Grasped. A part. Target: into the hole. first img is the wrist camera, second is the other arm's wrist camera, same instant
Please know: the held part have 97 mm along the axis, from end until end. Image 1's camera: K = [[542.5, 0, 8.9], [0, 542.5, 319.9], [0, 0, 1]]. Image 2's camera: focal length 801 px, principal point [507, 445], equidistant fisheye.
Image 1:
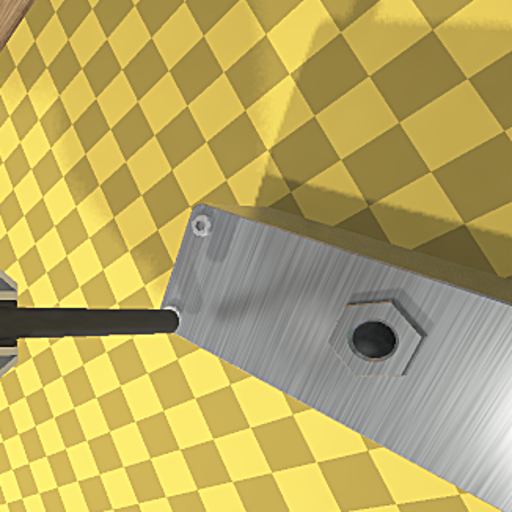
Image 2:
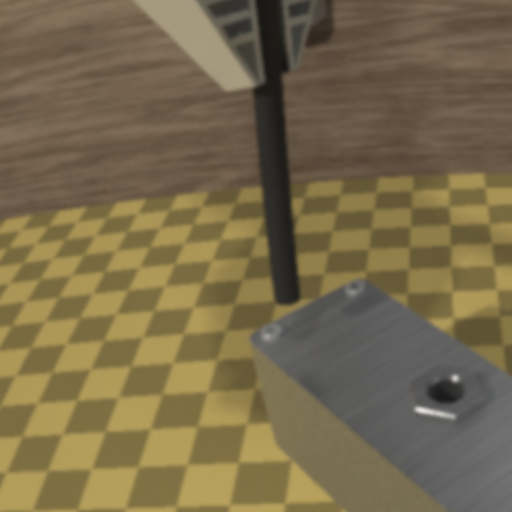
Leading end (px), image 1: [168, 321]
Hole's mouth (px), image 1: [372, 340]
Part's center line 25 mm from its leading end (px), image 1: [107, 322]
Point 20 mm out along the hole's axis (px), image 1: [335, 352]
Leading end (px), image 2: [287, 299]
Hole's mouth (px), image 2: [446, 389]
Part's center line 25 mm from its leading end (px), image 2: [277, 204]
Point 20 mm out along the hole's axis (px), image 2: [443, 317]
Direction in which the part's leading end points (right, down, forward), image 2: [-0.05, 0.76, 0.65]
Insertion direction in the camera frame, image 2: [-0.01, 0.70, 0.71]
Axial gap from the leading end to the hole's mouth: 11 mm
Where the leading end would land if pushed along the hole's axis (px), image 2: [294, 335]
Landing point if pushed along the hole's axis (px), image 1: [192, 317]
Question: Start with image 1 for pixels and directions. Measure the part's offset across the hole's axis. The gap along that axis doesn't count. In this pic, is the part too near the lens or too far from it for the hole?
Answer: Too far
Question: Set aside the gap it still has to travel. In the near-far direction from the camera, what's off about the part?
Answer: It's too far from the camera.
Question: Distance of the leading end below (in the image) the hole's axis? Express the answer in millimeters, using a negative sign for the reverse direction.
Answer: -15
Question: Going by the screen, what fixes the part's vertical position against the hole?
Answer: Bring it lower
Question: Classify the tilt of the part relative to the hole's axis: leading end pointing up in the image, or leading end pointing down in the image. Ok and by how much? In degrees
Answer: 5° down
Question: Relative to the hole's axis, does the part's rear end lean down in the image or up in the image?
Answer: Up
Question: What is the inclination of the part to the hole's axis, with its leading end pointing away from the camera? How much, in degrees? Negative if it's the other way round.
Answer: +2
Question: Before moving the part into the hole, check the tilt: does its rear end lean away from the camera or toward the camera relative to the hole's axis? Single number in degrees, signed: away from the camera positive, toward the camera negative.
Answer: -2
